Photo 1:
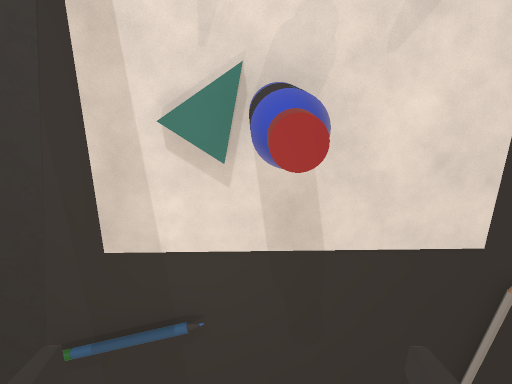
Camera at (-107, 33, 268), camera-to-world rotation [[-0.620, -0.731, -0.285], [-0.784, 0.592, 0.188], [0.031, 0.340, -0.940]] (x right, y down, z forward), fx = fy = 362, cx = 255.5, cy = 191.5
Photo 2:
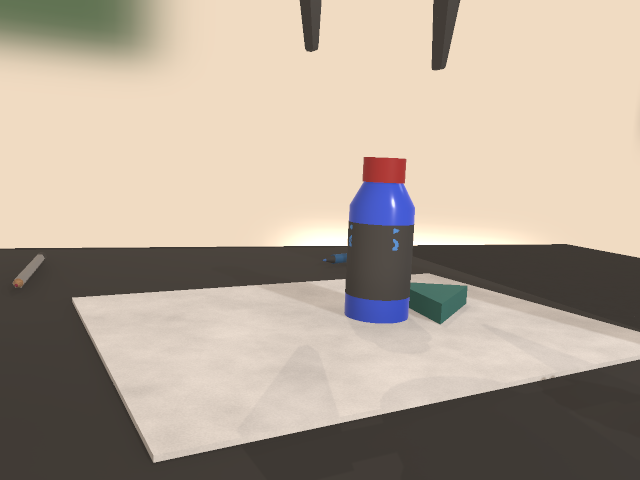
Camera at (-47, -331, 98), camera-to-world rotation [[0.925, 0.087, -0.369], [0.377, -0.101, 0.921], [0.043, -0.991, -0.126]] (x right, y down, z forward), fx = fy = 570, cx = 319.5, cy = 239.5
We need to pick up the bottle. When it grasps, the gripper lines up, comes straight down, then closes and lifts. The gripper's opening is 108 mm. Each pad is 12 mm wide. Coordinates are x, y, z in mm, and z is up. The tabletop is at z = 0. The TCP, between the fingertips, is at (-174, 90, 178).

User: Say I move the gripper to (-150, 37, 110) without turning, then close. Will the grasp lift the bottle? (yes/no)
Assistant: no

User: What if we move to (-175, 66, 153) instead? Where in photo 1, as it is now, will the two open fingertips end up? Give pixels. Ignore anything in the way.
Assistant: (143, 272) and (434, 275)

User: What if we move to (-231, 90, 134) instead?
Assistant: (201, 358) and (427, 357)
